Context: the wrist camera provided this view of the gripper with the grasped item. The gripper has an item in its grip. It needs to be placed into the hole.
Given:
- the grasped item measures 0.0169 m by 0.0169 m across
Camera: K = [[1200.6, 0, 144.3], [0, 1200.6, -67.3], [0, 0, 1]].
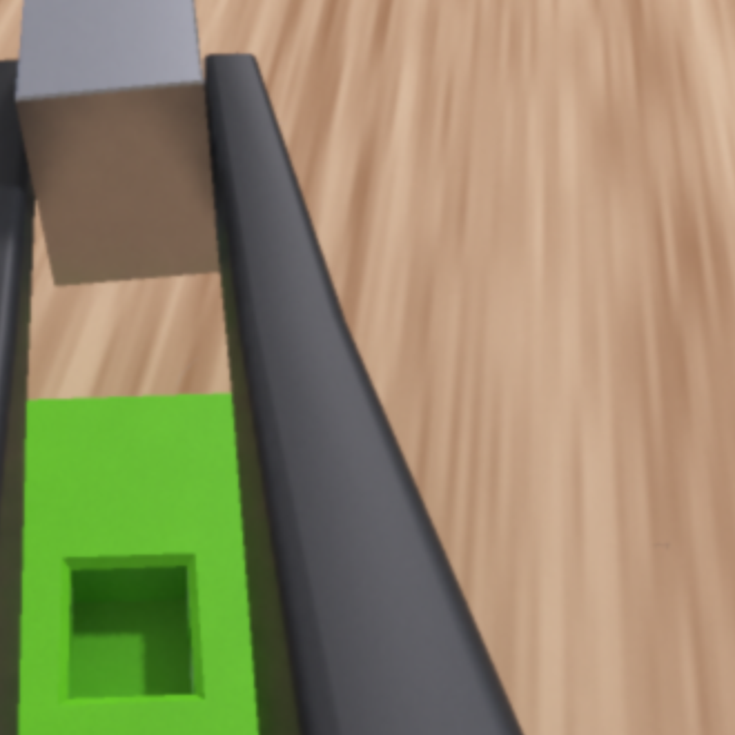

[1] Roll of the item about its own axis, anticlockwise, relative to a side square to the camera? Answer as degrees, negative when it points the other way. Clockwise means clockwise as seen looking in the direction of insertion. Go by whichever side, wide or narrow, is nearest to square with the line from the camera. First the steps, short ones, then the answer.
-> Across its bottom, its midline runs from (56, 224) to (213, 210)
Square to the camera, that would run from (56, 229) to (212, 205)
So it's rolled about 5° clockwise
So: -5

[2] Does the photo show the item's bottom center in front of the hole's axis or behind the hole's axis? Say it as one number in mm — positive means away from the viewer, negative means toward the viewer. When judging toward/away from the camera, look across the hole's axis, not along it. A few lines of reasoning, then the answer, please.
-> Bottom at (134, 217), hole at (129, 625)
Gap along the axis ≈ 85.8 mm
Pushed straight in, it lands at (142, 604)
Its miss has a component of 21.0 px away from the viewer
Scale that way ≈ 7.03 px/mm
Offset = 21.0 / 7.03 = 3.0 mm
So: 3.0

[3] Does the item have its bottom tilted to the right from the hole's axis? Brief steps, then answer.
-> Bottom at (134, 217)
20 mm back along its center line: (115, 80)
If it were straight, that would be at (132, 80)
The difference has a component of 16.8 px to the left
At about 10.19 px/mm, that's 16.8 / 10.19 = 1.6 mm
Its upper end leans asin(1.6 / 20) = 5° that way, so its bottom points to the right
So: Yes
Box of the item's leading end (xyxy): [54, 153, 219, 288]
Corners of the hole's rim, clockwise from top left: (69, 565), (187, 561), (195, 690), (67, 695)
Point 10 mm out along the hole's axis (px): (128, 592)
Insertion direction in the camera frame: [0.01, 0.81, 0.58]
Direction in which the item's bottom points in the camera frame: [0.09, 0.81, 0.58]
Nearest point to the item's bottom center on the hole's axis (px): (117, 239)
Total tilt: 5 degrees
